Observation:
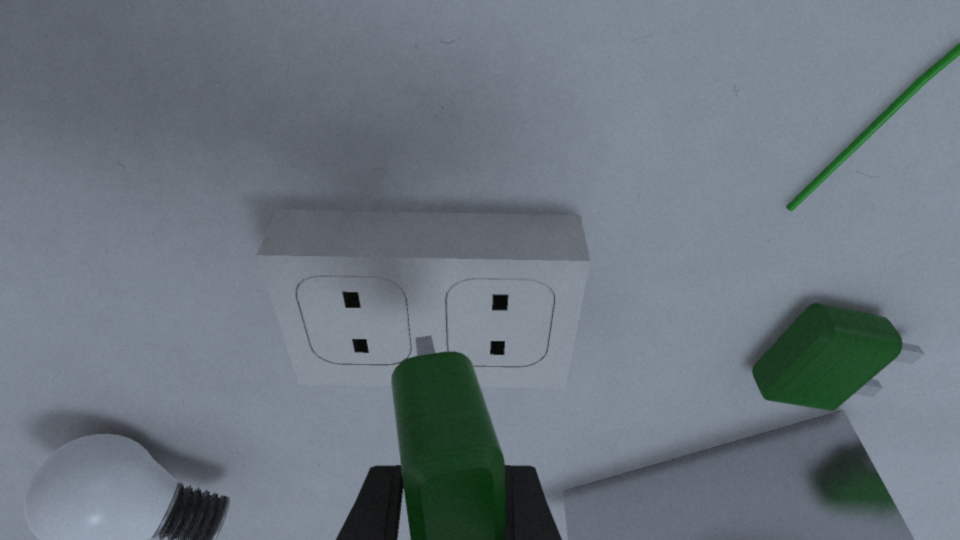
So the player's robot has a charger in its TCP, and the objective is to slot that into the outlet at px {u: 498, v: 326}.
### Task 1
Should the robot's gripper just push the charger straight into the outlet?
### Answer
No. Swing the charger's back end 12 degrees left and 16 degrees farther from the camera, pivoting on its tip. Shift the charger 20.2 mm right and 15.4 mm farther from the camera. Then guide it straight in.
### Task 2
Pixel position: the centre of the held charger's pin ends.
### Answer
[427, 380]
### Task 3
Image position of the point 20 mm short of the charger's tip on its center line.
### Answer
[438, 433]
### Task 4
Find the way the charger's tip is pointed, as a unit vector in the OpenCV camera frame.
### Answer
[-0.22, -0.44, 0.87]
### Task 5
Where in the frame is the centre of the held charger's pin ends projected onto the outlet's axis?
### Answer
[500, 415]
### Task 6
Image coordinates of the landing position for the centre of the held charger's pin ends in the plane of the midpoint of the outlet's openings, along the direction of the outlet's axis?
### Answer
[435, 290]
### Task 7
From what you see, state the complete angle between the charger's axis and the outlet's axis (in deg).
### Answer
20
